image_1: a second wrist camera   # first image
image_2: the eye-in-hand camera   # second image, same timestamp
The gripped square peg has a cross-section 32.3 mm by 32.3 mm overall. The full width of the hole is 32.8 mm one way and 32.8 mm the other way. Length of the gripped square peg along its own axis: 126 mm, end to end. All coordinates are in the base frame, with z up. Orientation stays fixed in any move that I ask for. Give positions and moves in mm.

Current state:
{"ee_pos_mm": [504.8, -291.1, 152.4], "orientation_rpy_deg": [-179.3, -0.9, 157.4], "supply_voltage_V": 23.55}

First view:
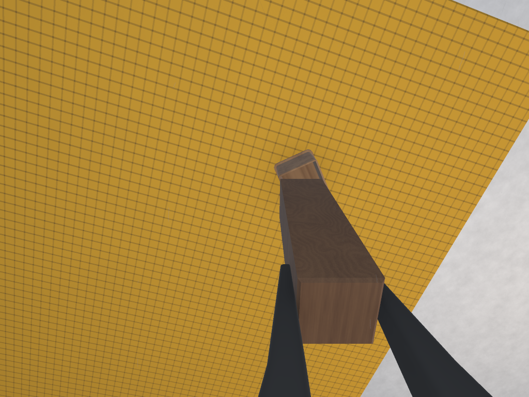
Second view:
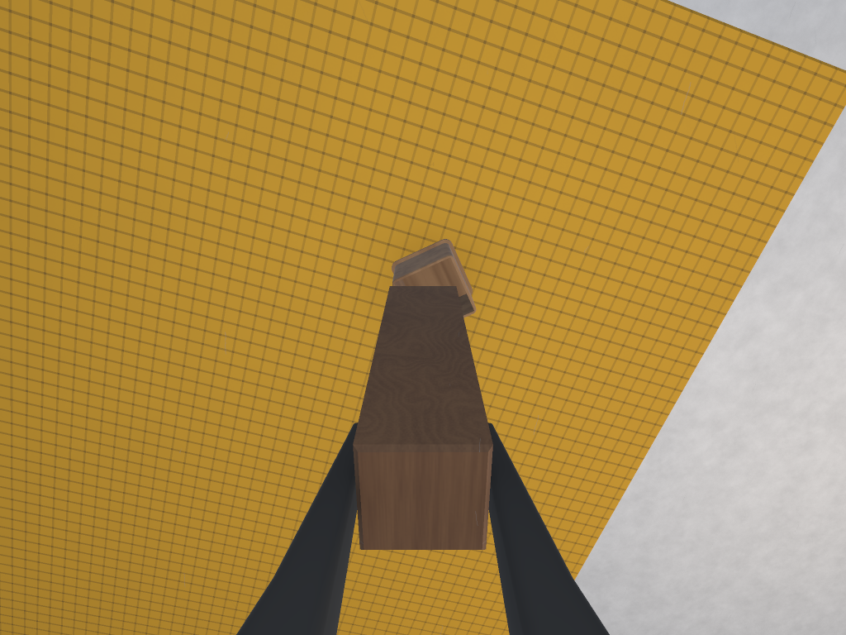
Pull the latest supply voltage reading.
23.55 V

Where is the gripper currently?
[504.8, -291.1, 152.4]
